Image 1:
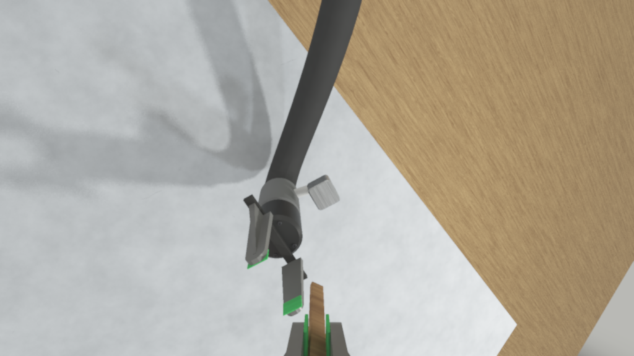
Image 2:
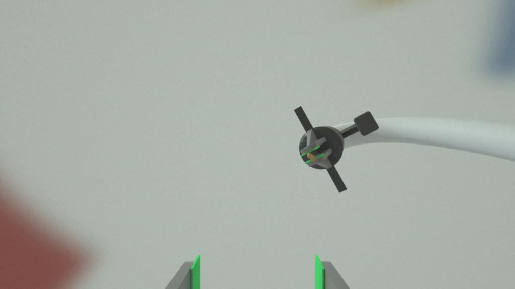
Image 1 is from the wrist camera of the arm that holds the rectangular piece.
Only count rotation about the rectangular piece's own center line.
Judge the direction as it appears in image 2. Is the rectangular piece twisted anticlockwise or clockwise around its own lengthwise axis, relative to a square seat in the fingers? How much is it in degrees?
anticlockwise, 26°

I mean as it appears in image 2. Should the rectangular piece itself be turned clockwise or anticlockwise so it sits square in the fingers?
clockwise

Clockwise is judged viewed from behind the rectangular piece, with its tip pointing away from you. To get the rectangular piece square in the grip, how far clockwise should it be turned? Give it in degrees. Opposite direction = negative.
-26

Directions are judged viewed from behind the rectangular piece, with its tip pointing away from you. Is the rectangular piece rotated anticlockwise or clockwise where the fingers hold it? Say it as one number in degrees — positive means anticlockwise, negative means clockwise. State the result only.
-26

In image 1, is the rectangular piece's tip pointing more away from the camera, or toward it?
away
